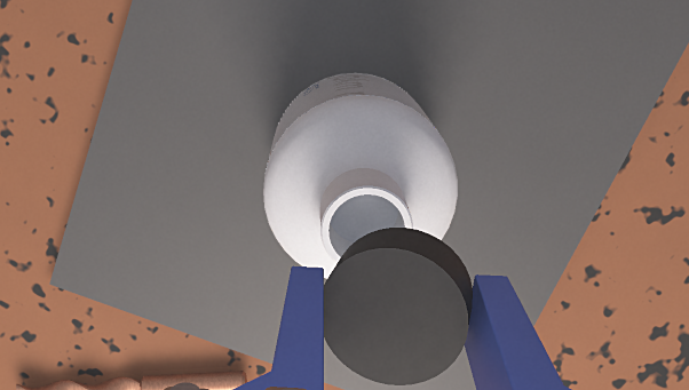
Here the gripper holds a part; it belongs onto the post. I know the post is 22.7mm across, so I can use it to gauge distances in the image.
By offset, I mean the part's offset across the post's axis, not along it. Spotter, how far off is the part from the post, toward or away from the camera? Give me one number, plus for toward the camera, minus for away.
-1 mm

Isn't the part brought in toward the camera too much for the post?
No

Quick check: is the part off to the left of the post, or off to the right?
It's off to the right.

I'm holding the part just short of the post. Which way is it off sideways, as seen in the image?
Right.

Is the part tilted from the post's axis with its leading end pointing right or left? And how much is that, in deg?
14 deg right
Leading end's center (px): [401, 293]
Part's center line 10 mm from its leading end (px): [393, 313]
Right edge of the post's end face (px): [410, 221]
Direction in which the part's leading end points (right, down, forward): [0.30, -0.34, 0.89]
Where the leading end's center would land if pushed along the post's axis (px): [385, 232]
